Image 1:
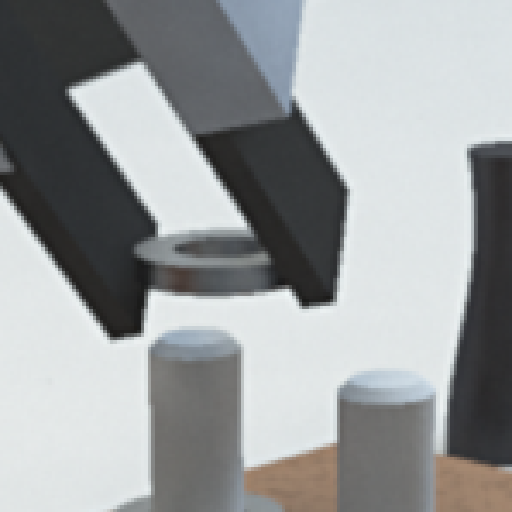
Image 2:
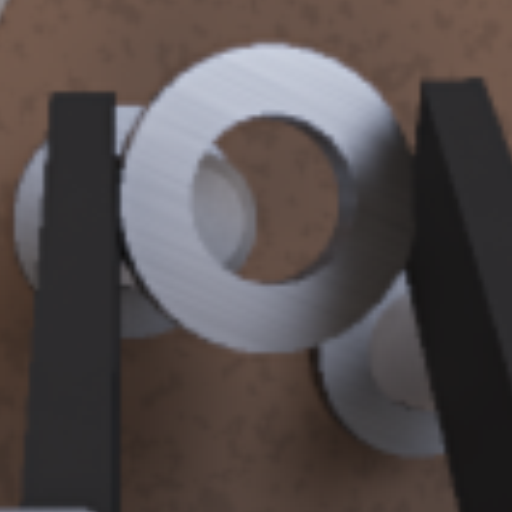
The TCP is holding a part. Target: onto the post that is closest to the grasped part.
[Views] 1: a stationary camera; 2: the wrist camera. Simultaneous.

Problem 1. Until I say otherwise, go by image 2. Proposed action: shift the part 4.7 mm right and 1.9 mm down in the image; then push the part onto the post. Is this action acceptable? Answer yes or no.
No. That move goes the wrong way. Shift the part 4.7 mm left and 1.9 mm down in the image. Then push it straight on.
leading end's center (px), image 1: [223, 277]
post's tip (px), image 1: [194, 336]
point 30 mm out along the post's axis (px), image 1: [191, 154]
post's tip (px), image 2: [189, 221]
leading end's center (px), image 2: [259, 200]
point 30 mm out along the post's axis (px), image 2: [276, 218]
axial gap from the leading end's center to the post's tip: 9.7 mm
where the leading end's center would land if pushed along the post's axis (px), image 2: [232, 203]
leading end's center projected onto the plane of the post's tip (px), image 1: [224, 335]
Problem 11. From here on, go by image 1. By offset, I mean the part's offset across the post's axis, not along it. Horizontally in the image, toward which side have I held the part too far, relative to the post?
The right.
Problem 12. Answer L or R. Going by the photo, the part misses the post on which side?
R
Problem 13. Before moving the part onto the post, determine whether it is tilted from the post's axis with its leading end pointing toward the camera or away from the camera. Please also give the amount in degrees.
toward, 1 deg
